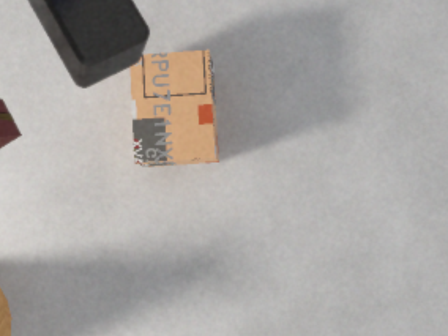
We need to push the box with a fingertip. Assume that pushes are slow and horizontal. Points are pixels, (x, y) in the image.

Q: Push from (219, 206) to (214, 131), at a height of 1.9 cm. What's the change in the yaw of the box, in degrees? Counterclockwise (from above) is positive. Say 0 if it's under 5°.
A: 26
